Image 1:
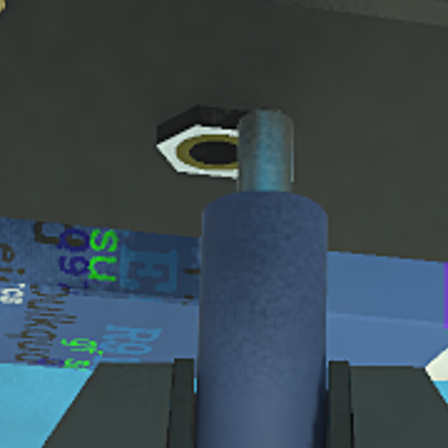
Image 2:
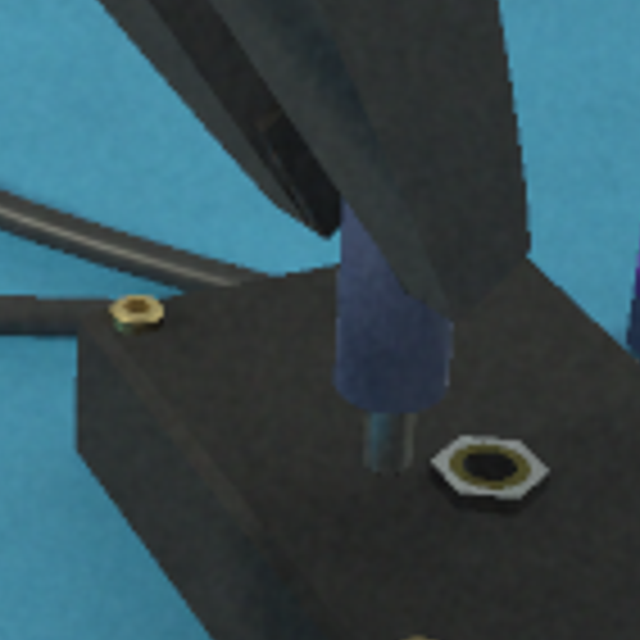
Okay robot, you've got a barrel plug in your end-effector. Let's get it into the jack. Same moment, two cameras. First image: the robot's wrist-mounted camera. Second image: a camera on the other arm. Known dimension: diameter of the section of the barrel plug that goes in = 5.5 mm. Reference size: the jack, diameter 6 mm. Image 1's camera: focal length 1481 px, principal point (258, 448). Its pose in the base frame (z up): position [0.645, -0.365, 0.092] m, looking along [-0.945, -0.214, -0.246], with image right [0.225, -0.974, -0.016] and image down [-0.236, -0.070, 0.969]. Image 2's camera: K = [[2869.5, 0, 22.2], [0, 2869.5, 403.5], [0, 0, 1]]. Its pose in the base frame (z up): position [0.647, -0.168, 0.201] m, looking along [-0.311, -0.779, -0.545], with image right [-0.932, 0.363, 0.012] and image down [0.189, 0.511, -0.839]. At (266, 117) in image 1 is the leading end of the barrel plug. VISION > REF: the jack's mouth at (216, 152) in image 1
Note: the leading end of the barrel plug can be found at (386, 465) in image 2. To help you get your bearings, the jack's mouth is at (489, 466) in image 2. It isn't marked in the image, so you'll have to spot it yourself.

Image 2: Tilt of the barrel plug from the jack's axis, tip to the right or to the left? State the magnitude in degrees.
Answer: right, 2°
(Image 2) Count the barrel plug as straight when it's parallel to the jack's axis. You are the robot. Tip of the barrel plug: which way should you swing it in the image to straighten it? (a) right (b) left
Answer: b
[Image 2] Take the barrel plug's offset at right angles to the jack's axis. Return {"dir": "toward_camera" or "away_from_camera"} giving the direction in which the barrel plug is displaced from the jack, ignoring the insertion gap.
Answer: {"dir": "toward_camera"}
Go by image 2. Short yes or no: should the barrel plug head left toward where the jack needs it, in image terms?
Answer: No
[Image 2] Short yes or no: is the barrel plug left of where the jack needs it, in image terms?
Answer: Yes
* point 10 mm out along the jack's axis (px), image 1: (214, 240)
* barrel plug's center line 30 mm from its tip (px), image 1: (261, 404)
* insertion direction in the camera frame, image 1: [0.02, -0.97, 0.25]
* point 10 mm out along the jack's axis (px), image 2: (499, 390)
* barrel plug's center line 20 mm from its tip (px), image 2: (395, 311)
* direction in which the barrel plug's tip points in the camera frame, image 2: [0.02, 0.82, 0.57]
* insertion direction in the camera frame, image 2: [-0.01, 0.84, 0.54]
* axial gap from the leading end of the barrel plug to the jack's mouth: 1.1 mm
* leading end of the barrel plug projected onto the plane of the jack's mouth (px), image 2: (385, 474)
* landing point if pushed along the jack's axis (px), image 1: (266, 106)
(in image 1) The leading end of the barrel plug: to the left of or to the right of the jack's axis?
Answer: right
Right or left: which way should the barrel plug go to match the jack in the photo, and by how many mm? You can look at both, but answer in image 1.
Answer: Left, 5.0 mm
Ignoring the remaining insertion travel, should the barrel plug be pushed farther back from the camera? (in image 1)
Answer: Yes.
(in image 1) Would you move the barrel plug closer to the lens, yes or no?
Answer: No
